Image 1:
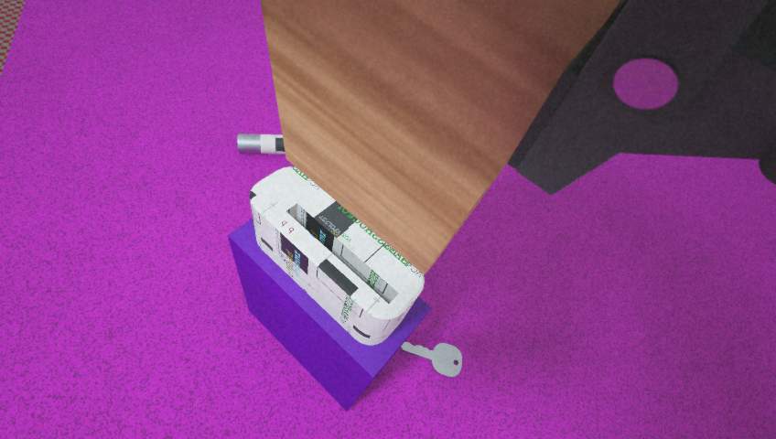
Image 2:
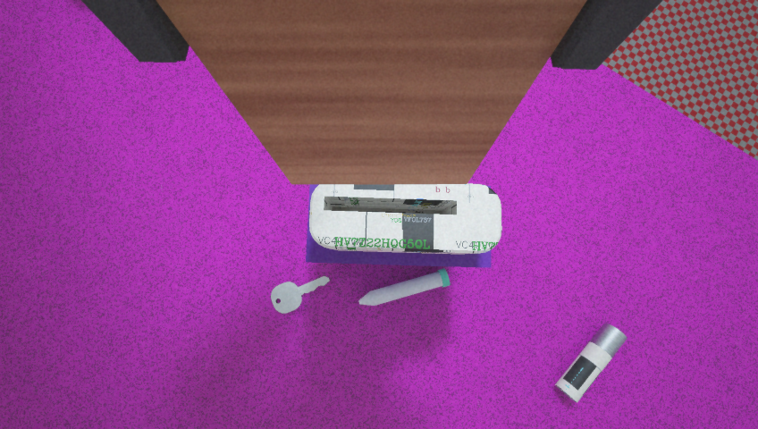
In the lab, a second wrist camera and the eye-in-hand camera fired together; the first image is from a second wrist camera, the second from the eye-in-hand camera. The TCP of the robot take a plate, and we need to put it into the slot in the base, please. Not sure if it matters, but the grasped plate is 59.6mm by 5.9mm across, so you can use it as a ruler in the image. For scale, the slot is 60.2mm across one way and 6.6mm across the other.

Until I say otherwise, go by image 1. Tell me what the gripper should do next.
Tilt the plate's rear end 2 degrees to the right and 8 degrees away from the viewer, pivoting on its lower end. Shift the plate 3.1 mm to the left and 6.8 mm away from the viewer. Then guide it straight in.
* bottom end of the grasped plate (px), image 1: (358, 208)
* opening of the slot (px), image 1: (340, 250)
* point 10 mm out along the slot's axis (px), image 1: (342, 238)
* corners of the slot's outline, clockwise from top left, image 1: (285, 211), (297, 203), (399, 293), (388, 304)
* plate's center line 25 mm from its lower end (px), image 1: (364, 164)
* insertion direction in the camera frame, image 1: [-0.20, 0.56, 0.81]
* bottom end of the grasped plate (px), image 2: (379, 176)
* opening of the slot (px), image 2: (390, 205)
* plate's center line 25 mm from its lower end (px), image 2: (377, 144)
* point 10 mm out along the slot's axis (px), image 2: (392, 202)
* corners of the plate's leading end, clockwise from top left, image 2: (293, 168), (465, 168), (466, 184), (291, 184)
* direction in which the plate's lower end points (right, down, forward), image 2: [0.01, 0.25, 0.97]
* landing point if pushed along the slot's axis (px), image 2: (376, 196)
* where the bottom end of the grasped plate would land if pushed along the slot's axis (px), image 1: (344, 266)
